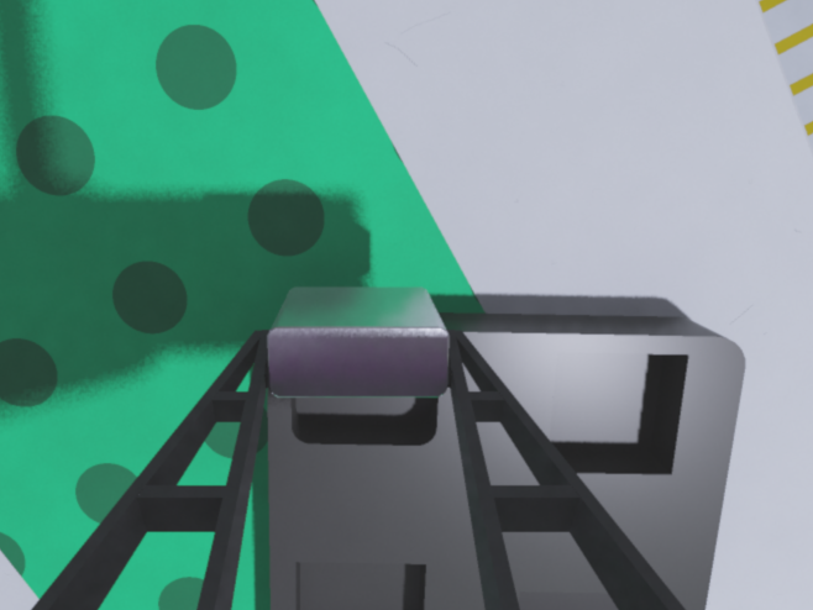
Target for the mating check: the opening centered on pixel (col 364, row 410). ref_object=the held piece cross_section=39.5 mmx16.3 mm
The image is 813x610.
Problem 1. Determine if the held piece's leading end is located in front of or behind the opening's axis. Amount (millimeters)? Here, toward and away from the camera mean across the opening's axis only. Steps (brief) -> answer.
Leading end at (358, 314), opening at (364, 410)
Gap along the axis ≈ 16.5 mm
Pushed straight in, it lands at (358, 301)
Its miss has a component of 109.2 px toward the viewer
Scale that way ≈ 3.02 px/mm
Offset = 109.2 / 3.02 = 36.2 mm
Final answer: In front, 36.2 mm

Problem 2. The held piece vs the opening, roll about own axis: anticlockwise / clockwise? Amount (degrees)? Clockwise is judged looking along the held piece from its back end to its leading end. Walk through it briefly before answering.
Across its leading end, its midline runs from (288, 314) to (427, 314)
Matched to the opening, that would run from (288, 313) to (427, 316)
So it's rolled about 1° anticlockwise
Final answer: Anticlockwise, 1°
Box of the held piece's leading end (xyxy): [287, 286, 428, 342]
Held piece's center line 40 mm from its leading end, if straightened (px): (358, 359)
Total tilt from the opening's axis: 0°
